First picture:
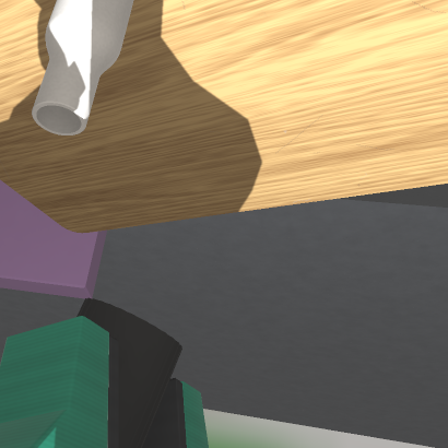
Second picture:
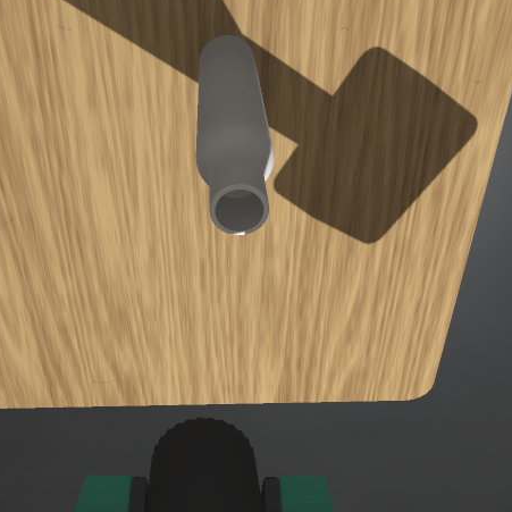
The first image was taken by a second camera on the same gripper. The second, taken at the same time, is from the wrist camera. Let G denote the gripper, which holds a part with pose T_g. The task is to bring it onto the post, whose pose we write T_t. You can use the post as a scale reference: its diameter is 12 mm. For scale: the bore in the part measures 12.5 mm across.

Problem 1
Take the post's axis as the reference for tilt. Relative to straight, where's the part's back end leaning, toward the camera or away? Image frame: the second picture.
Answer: It's leaning toward the camera.
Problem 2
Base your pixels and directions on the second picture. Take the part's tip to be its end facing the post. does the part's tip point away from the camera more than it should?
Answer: yes
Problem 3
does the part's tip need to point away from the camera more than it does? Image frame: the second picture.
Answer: no
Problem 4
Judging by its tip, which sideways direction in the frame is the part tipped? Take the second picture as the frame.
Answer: Left
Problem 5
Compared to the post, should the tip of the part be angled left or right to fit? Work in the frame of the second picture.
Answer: Right.
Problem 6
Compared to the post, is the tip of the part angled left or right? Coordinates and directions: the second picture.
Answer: Left.
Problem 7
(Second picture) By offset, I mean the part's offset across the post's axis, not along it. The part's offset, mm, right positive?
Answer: -8.0 mm
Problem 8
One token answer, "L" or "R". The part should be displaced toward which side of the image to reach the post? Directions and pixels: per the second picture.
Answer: R
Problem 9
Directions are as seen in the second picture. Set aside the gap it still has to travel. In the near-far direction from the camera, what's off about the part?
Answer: It's too far from the camera.
